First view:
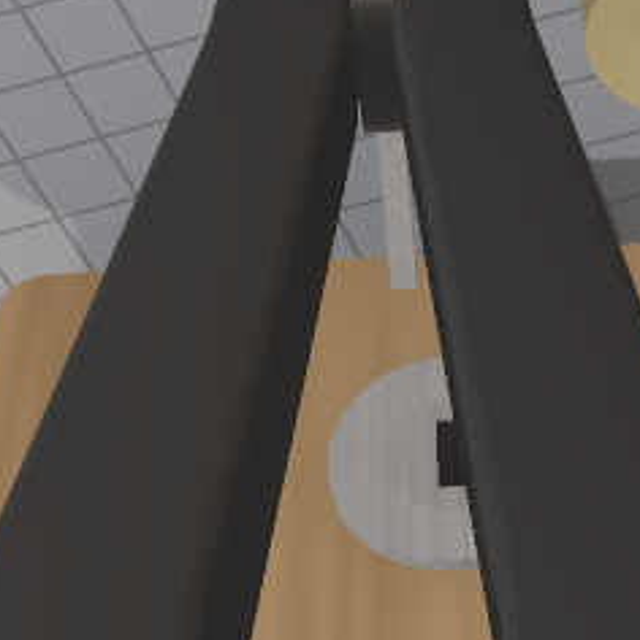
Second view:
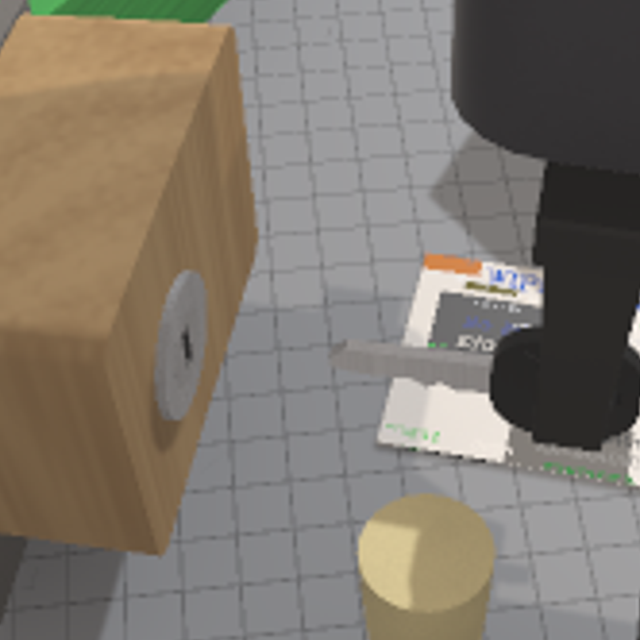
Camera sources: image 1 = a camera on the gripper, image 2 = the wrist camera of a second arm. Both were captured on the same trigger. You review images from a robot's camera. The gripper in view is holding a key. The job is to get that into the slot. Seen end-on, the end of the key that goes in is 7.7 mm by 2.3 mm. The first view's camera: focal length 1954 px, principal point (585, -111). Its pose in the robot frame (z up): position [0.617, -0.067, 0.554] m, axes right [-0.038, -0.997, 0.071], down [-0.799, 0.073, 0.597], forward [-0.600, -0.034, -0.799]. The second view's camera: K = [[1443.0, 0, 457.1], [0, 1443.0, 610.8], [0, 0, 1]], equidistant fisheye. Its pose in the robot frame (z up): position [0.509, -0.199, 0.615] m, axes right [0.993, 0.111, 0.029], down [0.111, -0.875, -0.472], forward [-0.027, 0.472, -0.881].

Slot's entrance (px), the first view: (451, 452)
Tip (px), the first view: (406, 278)
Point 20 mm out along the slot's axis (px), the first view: (442, 321)
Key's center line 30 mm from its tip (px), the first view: (386, 48)
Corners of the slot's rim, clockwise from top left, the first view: (436, 420), (465, 418), (466, 485), (437, 487)
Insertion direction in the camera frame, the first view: [0.00, 0.80, 0.60]
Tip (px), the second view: (330, 356)
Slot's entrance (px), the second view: (186, 346)
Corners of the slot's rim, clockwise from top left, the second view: (186, 324), (192, 355), (187, 368), (181, 337)
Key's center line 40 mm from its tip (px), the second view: (570, 385)
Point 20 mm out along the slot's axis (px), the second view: (304, 360)
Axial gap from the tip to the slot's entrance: 23.6 mm
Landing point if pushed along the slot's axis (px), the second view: (193, 340)
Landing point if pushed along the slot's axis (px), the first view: (418, 435)
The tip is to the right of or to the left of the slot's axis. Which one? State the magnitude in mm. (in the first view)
Left, 3.2 mm
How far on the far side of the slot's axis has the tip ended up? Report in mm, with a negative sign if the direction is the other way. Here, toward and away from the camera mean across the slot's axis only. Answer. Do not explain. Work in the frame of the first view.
+2.6
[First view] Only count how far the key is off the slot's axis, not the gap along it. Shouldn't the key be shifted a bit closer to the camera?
Yes
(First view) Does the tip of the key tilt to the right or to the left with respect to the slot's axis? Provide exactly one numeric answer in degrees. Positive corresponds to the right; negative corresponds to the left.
0
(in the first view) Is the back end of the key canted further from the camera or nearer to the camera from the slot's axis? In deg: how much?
Nearer, 1°
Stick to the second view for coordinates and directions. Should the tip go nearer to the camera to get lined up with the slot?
Yes
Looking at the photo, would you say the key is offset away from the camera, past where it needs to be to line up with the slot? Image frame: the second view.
Yes
